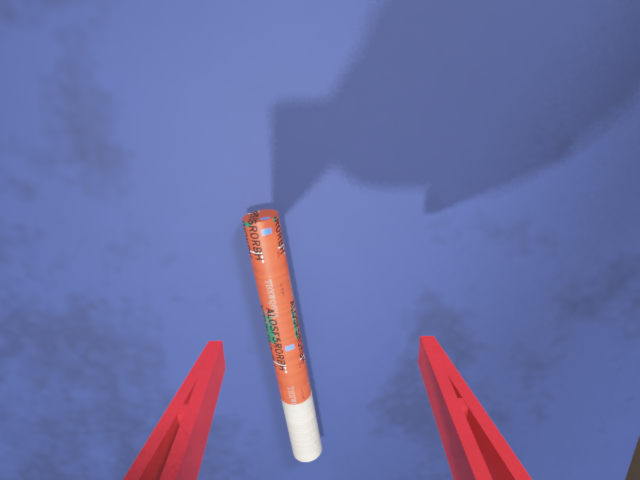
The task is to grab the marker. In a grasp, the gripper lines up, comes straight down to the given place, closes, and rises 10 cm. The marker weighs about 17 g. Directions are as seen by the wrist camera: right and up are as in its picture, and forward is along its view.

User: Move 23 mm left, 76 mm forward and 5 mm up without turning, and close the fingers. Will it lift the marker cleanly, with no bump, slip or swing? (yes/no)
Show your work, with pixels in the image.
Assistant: Open fingertips: (209, 302) and (334, 299)
Their height above the table: 14 mm
Way in: clear.
The fingers overlap it by 2 mm from their tips.
They meet a corner or a slope.
That's too steep for friction to hold.
Answer: no

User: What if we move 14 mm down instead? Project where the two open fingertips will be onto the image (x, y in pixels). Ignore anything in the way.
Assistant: (224, 400) and (418, 395)

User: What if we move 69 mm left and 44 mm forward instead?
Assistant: (71, 326) and (219, 323)

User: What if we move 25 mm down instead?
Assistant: (224, 437) and (418, 433)

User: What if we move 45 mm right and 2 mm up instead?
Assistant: (374, 346) and (569, 342)

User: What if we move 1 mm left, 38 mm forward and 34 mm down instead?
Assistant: (242, 418) and (395, 414)

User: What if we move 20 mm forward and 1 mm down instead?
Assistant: (236, 341) and (406, 337)
